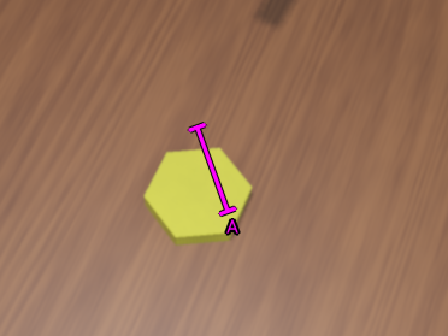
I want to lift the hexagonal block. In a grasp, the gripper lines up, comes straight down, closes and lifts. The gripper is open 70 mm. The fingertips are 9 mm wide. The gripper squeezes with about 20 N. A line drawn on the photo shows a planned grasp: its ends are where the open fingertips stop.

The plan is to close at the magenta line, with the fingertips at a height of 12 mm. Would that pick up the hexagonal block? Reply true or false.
false
